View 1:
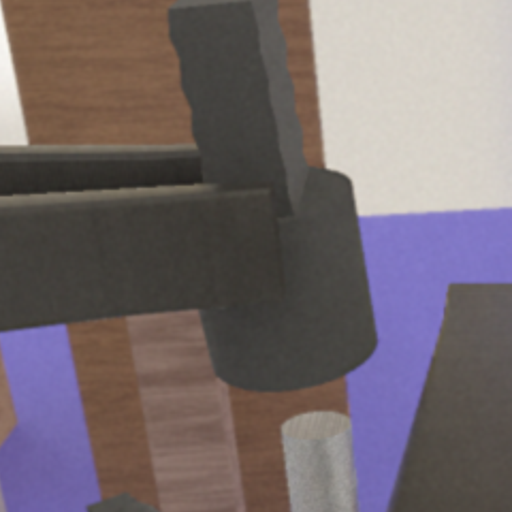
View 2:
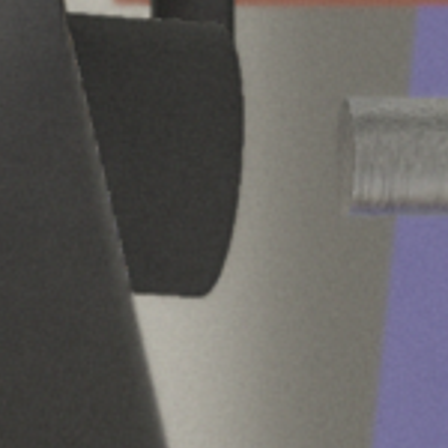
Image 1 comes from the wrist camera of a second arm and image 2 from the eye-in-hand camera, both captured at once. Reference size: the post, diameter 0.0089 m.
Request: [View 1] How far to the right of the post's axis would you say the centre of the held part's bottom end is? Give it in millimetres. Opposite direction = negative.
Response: -1
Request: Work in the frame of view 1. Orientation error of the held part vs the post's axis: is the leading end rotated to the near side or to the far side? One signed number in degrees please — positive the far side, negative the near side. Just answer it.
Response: 6.4
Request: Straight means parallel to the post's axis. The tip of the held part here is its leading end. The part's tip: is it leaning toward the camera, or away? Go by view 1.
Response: away
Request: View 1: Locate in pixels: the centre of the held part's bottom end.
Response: (296, 352)
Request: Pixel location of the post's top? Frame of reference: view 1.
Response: (316, 425)
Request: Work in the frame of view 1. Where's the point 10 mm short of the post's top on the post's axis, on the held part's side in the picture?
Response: (308, 351)
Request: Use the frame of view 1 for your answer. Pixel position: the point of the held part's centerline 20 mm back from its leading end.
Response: (264, 196)
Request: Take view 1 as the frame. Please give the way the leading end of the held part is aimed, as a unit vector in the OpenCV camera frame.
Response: [0.09, 0.85, 0.52]
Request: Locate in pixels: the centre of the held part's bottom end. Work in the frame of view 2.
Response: (211, 161)
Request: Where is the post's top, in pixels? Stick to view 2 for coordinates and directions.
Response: (344, 156)
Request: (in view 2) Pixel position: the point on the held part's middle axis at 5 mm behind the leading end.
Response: (145, 156)
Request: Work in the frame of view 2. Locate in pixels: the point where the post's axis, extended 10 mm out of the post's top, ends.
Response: (211, 156)
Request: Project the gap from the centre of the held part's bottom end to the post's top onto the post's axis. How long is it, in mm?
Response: 10 mm
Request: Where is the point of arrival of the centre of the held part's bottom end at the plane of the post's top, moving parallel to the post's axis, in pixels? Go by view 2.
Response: (348, 161)
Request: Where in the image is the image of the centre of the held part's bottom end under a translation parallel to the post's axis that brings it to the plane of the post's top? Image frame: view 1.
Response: (304, 427)
